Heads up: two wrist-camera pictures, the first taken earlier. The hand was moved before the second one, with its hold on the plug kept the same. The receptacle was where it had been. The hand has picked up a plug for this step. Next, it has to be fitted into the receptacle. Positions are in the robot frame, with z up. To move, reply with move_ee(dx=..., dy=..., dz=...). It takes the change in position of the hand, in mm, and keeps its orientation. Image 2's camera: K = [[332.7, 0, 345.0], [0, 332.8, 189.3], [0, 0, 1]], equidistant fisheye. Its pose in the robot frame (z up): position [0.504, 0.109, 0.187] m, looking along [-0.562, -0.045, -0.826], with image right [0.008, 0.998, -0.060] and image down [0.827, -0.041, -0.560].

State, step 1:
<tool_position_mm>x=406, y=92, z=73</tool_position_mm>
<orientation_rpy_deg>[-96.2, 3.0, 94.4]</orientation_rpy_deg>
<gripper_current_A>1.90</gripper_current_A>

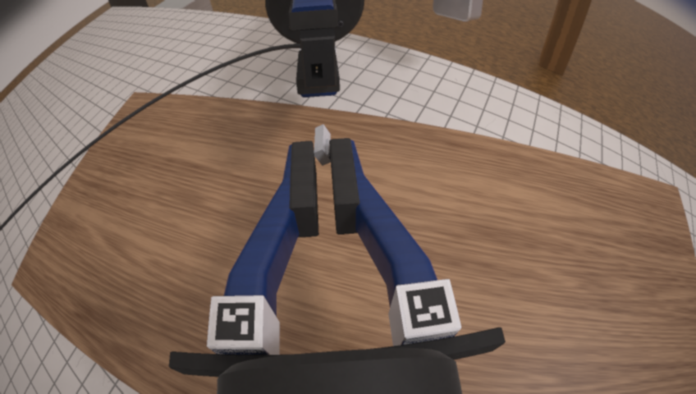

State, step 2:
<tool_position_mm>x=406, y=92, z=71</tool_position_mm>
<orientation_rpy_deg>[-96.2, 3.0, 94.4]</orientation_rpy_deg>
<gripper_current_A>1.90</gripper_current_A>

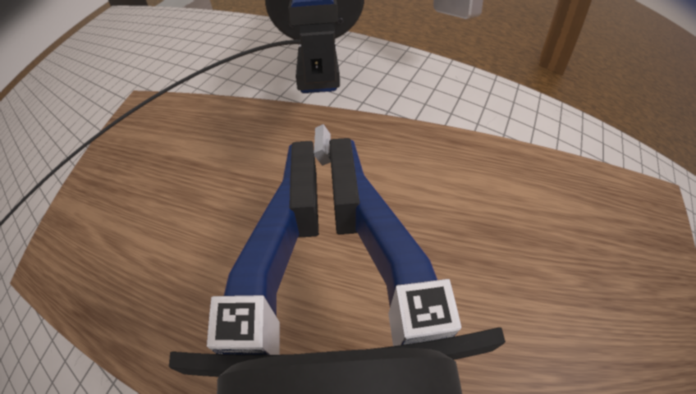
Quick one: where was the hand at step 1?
x=406, y=92, z=73
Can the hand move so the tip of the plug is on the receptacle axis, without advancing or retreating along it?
move_ee(dx=-5, dy=1, dz=34)
